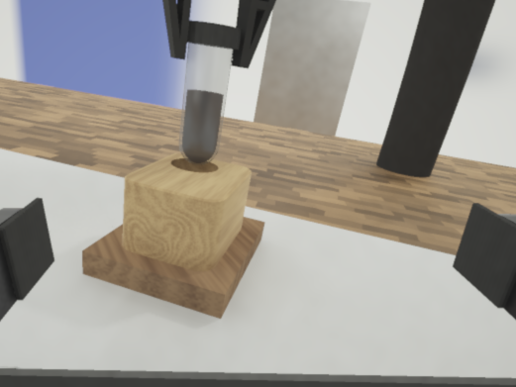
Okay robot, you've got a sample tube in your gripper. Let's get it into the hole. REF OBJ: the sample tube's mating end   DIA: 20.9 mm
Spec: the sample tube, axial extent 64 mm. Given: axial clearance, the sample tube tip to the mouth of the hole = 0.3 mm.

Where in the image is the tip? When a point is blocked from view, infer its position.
(196, 163)
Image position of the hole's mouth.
(194, 165)
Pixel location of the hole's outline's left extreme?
(170, 162)
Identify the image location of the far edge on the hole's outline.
(195, 159)
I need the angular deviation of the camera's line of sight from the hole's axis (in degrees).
74.4°
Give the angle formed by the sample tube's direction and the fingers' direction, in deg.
0.5°
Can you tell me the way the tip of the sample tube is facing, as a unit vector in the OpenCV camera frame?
[-0.13, 0.90, 0.41]
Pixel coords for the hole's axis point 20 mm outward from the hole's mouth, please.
(199, 126)
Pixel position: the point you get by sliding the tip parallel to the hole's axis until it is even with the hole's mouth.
(196, 164)
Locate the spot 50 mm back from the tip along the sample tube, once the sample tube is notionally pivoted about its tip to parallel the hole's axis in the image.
(209, 59)
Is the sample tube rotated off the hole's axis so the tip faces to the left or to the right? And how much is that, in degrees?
0.0°
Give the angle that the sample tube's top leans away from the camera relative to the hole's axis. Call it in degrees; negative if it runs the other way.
0.3
